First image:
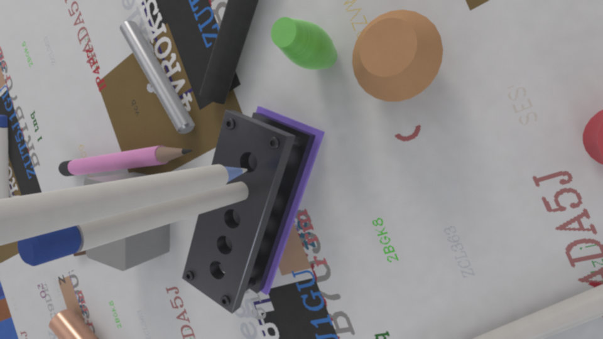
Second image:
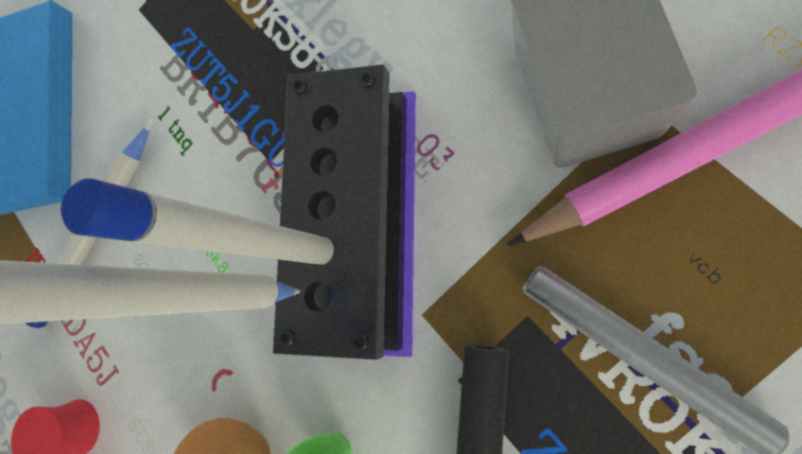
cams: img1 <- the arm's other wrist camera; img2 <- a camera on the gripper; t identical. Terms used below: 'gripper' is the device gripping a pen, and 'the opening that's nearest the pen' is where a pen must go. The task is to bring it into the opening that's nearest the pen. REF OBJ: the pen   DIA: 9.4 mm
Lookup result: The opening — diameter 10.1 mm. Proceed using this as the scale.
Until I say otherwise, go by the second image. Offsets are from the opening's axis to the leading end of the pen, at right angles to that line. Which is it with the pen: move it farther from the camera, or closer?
Move it closer to the camera, 3.8 mm.
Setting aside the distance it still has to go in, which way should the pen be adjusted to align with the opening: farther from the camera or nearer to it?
Nearer
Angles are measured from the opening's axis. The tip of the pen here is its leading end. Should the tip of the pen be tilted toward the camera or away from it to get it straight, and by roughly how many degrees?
Away from the camera, 2°
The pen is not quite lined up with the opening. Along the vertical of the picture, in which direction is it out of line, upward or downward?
Upward
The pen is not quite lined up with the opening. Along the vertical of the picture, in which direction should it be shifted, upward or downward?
Downward
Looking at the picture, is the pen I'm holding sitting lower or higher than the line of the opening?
higher
